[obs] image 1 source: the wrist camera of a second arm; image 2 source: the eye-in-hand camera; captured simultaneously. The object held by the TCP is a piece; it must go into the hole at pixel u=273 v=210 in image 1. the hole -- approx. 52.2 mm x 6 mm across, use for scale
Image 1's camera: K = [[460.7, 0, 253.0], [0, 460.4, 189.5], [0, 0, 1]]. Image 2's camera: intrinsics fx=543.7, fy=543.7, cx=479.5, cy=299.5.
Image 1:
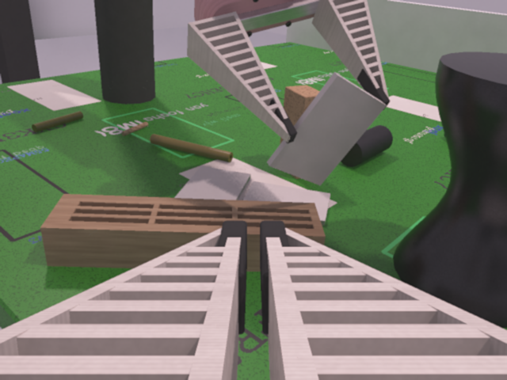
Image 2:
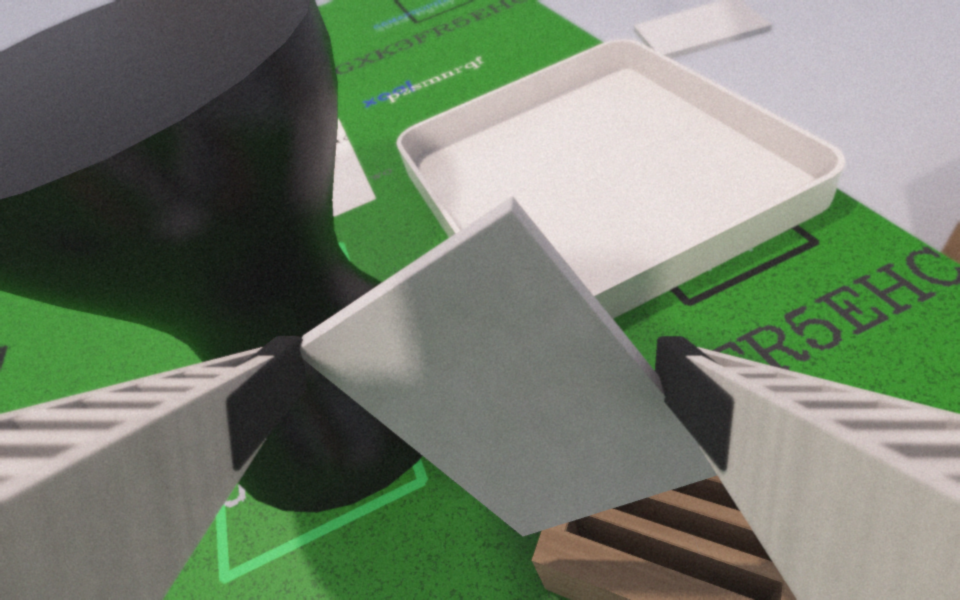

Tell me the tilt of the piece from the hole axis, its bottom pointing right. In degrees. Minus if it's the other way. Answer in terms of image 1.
-30
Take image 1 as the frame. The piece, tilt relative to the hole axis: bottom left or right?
left
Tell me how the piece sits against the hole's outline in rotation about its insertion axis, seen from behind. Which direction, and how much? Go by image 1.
Counterclockwise, 23 degrees
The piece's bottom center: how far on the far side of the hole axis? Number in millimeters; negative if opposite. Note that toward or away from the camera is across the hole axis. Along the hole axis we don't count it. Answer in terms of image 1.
2.4
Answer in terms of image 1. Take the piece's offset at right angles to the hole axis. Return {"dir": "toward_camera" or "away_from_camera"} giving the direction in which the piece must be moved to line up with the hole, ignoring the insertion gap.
{"dir": "toward_camera"}
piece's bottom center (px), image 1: (294, 174)
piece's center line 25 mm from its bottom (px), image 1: (316, 146)
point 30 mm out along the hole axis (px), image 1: (277, 173)
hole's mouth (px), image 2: (667, 554)
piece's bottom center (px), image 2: (615, 498)
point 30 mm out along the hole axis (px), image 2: (673, 513)
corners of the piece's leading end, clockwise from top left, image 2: (524, 519), (722, 454), (727, 472), (523, 536)
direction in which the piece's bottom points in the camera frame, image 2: [0.62, 0.66, 0.42]
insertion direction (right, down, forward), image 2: [0.21, 0.64, 0.74]
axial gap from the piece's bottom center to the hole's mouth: 29.2 mm
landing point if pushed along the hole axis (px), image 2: (618, 539)
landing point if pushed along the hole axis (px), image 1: (290, 210)
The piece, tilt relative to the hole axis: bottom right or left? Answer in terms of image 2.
right
